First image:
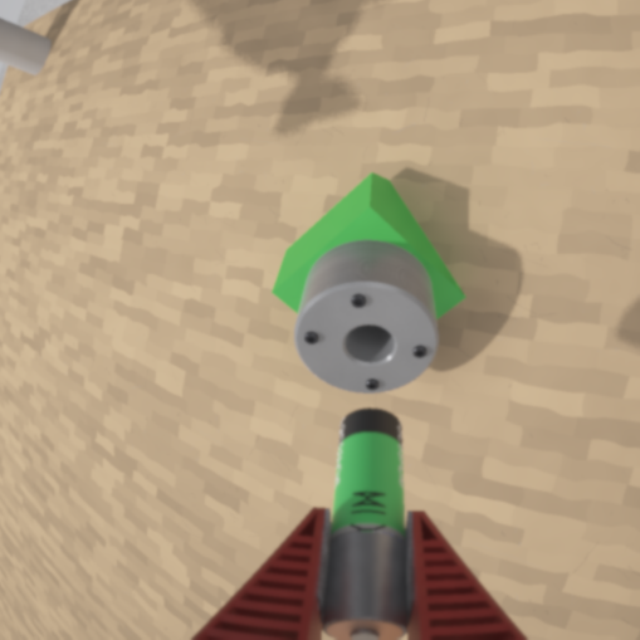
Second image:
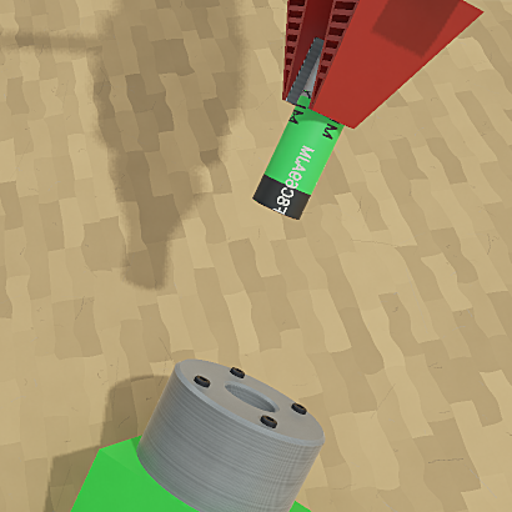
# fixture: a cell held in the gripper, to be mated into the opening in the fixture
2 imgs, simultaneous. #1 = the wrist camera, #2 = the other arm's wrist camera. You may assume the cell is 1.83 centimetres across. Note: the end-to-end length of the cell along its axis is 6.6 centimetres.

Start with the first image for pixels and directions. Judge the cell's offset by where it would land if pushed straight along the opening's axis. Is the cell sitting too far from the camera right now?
No
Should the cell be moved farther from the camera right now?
Yes
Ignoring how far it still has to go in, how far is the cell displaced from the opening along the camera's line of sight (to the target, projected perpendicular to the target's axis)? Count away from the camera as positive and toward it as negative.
-23 mm
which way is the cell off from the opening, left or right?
right
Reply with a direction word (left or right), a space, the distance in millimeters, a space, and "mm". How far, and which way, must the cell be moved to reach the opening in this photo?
left 2 mm
